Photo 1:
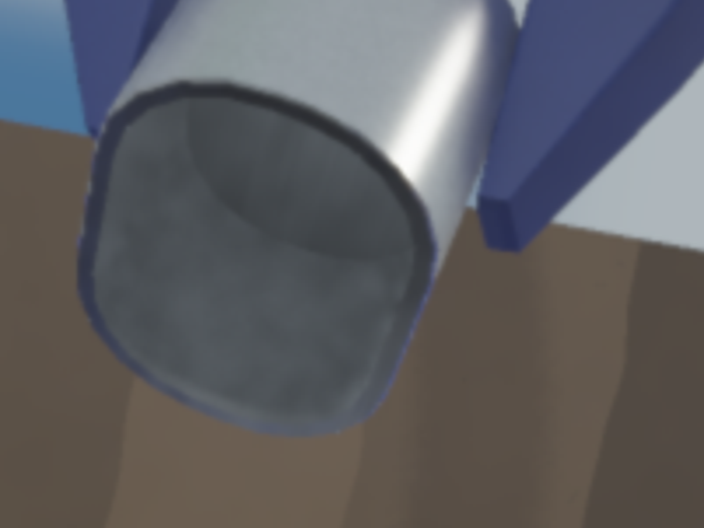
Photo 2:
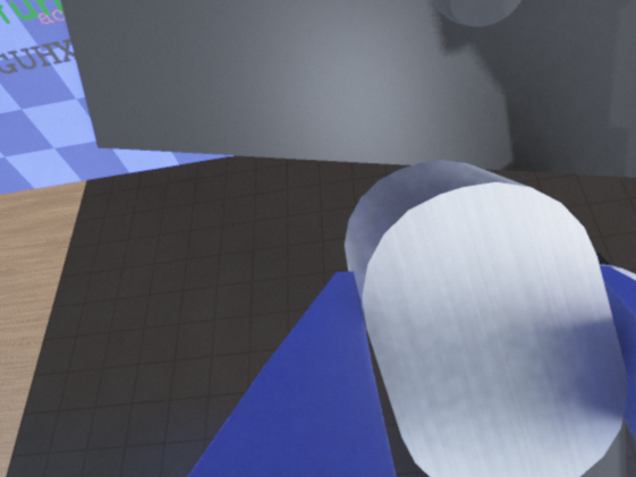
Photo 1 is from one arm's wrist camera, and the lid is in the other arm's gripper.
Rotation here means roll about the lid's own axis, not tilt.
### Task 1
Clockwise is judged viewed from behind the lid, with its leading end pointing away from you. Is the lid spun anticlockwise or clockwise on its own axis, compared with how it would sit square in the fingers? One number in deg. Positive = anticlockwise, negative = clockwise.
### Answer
17
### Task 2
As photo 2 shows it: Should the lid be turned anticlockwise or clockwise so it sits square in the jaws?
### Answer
Clockwise
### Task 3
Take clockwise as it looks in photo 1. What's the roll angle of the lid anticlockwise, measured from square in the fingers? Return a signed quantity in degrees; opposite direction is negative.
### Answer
-17
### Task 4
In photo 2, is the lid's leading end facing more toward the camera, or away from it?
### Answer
Away
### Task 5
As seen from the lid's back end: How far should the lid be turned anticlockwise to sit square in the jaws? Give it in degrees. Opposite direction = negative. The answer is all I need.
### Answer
-17
